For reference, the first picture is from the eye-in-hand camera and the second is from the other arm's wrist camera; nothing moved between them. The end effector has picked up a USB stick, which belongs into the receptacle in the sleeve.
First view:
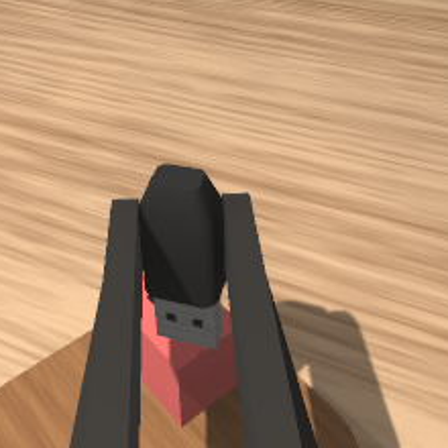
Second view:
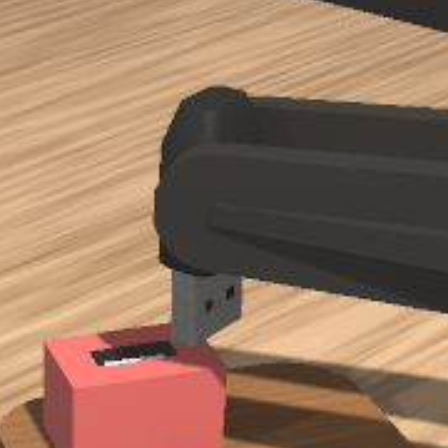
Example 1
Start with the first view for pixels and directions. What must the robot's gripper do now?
Twist the USB stick 33 degrees clockwise, as seen from its top. Shift the USB stick 2.9 mm left and 10.3 mm farther from the camera. Then slide it straight in.

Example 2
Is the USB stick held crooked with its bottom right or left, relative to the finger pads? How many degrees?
Right, 1 degree

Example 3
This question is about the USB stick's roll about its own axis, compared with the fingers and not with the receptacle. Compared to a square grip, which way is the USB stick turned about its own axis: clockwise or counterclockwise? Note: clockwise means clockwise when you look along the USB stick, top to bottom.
Clockwise
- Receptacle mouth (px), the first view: x=173, y=308
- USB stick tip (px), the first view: x=189, y=333
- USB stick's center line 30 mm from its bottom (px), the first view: x=179, y=204
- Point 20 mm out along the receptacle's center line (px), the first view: x=168, y=231
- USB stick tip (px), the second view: x=206, y=329
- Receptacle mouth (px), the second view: x=133, y=353
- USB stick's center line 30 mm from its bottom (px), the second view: x=212, y=138
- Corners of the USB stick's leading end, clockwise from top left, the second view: x=169, y=339, x=217, y=310, x=242, y=318, x=194, y=348
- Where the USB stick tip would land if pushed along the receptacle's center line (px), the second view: x=204, y=354
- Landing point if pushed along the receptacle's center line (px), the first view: x=190, y=350
